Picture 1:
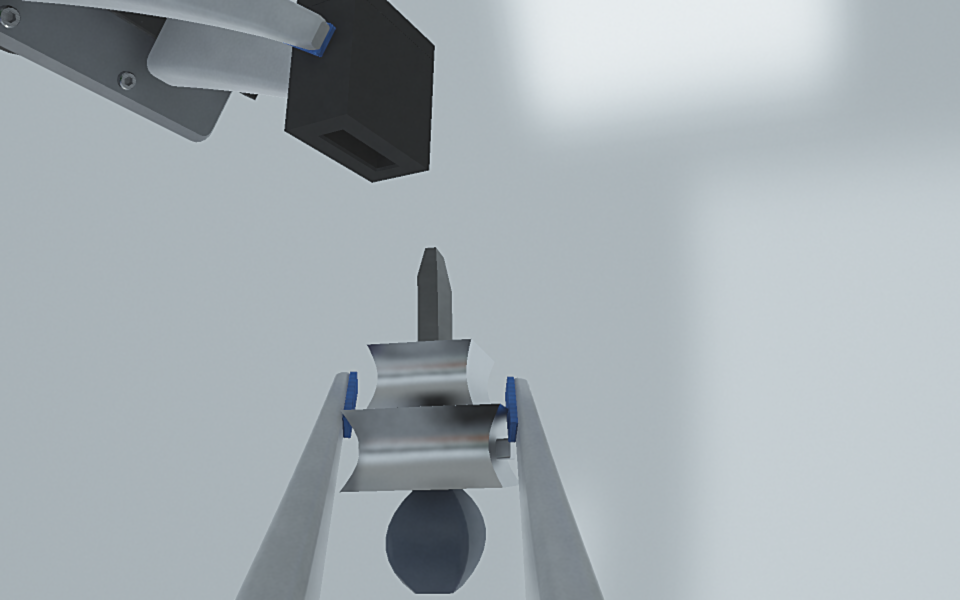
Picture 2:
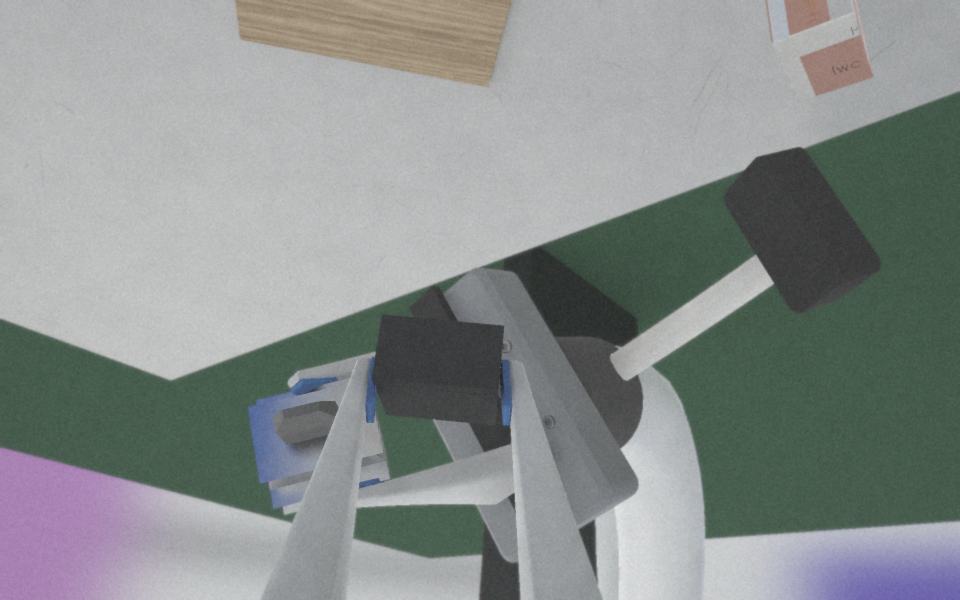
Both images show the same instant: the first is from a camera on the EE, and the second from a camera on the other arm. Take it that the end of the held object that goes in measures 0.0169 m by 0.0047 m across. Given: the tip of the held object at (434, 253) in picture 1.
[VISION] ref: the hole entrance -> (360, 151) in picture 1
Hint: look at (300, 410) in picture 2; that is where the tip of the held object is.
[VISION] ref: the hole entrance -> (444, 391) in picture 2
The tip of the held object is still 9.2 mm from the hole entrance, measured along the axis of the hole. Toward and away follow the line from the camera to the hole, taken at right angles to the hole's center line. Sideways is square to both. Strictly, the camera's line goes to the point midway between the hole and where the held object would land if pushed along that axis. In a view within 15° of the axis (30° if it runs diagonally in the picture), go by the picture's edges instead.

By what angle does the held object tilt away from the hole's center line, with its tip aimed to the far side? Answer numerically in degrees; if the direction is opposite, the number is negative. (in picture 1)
-1

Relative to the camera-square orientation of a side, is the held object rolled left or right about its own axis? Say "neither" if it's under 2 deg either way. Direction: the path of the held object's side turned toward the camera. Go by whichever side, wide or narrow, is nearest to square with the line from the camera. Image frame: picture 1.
Left

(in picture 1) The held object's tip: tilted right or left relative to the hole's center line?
Left

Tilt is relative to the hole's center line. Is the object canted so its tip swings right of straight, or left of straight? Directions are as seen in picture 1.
Left

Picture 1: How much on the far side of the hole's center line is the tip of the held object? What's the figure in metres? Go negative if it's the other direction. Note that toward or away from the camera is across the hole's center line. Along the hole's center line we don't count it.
0.0336

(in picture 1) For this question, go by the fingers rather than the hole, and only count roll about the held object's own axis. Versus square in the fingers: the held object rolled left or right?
Left

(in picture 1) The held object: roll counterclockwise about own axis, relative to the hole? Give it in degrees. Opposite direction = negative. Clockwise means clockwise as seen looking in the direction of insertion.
-20

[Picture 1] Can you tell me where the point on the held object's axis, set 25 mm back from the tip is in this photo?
(436, 356)

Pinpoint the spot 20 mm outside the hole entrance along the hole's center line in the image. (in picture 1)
(353, 248)

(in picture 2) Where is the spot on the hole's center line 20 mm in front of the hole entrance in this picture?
(447, 412)

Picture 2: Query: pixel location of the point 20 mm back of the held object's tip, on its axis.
(312, 426)

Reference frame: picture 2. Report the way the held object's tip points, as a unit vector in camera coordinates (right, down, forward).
[0.06, -0.37, -0.93]

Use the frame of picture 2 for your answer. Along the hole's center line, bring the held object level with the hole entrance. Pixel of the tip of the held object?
(293, 400)

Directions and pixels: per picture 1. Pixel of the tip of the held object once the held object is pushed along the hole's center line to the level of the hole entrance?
(436, 216)

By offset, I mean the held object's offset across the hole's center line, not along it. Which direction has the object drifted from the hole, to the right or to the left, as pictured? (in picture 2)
It has drifted to the left.

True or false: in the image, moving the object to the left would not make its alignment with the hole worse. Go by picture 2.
False
